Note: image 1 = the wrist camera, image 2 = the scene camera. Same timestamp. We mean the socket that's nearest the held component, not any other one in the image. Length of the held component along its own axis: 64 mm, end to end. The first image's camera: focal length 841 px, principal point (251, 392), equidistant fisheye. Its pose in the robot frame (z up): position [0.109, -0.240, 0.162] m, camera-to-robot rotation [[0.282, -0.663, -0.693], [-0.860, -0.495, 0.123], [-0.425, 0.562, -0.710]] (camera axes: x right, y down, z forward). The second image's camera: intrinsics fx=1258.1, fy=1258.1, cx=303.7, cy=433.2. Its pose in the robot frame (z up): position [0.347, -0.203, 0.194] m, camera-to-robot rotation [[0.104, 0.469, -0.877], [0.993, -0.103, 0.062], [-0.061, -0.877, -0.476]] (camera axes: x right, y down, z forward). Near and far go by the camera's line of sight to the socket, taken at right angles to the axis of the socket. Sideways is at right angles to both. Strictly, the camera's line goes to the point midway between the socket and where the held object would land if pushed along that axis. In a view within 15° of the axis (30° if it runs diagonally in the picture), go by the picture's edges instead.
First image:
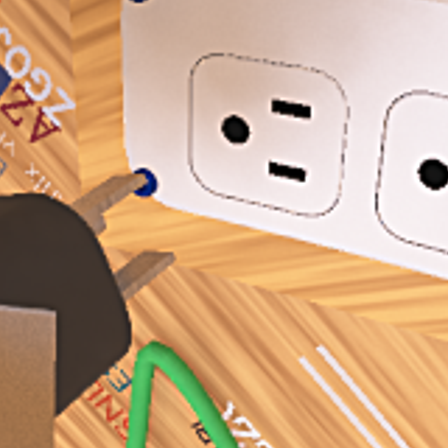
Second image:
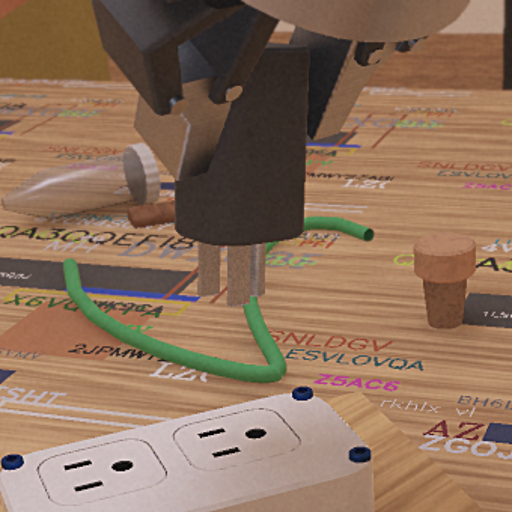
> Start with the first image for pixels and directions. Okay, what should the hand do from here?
Swing the held component's tail end 9.7° nearer to the camera, pivoting on its tip. Turn it 19.1° clockwise, as seen from its tail end. Shift the held component 3.5 mm toward the bottom of the picture and 2.6 mm nearer to the camera. Then push it straight in.
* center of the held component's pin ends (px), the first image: (122, 217)
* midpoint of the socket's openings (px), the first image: (263, 135)
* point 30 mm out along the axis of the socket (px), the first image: (185, 196)
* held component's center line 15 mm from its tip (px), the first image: (53, 267)
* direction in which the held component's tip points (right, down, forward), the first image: [0.55, -0.59, 0.59]
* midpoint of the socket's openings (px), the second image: (236, 438)
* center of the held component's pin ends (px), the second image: (238, 297)
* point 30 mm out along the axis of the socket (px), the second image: (226, 340)
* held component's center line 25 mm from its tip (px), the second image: (240, 203)
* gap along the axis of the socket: 41.8 mm
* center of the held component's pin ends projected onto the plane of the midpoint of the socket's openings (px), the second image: (251, 435)
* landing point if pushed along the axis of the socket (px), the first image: (243, 128)

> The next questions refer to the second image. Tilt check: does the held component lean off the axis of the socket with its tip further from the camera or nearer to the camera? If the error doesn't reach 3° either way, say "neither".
nearer

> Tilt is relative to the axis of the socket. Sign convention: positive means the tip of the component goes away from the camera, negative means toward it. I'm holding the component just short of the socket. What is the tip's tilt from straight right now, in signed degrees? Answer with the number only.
-7.8
